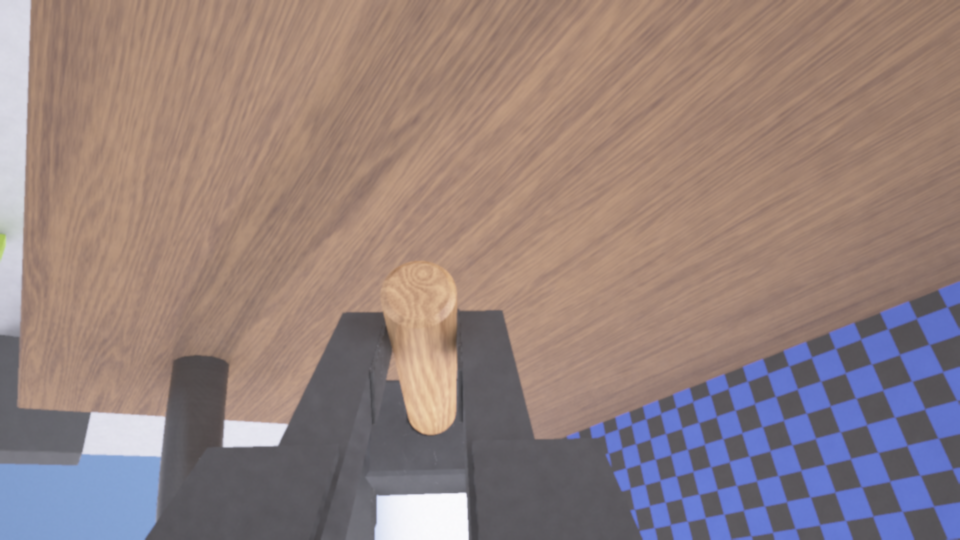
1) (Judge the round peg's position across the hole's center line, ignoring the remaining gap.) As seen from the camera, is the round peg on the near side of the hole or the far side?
near

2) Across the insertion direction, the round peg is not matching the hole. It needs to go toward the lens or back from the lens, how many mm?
Back from the lens, 5 mm.

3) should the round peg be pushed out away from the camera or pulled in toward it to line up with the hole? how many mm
pushed out away from the camera, 5 mm

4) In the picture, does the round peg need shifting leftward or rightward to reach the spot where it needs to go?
It needs shifting leftward.
